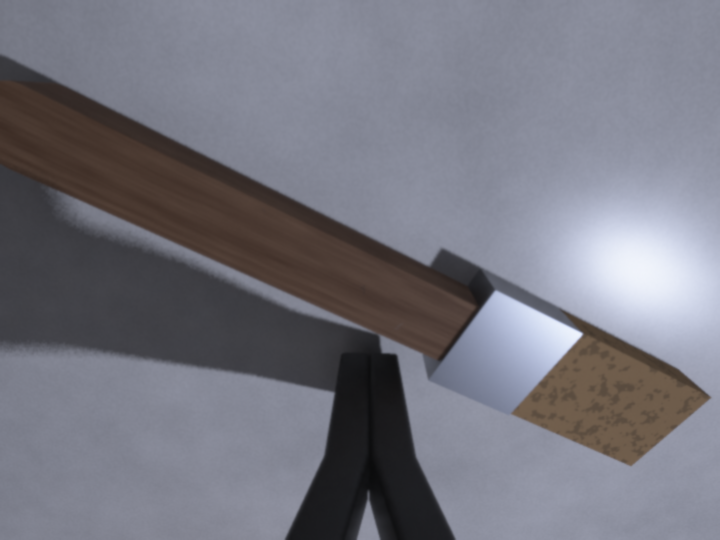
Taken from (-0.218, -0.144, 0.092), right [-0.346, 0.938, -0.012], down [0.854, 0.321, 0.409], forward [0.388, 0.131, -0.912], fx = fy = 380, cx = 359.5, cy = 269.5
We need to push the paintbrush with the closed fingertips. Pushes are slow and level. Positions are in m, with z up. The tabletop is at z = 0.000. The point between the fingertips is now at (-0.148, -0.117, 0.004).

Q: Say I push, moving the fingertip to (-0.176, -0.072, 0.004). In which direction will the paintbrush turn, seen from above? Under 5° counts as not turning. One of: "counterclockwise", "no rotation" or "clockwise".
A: counterclockwise
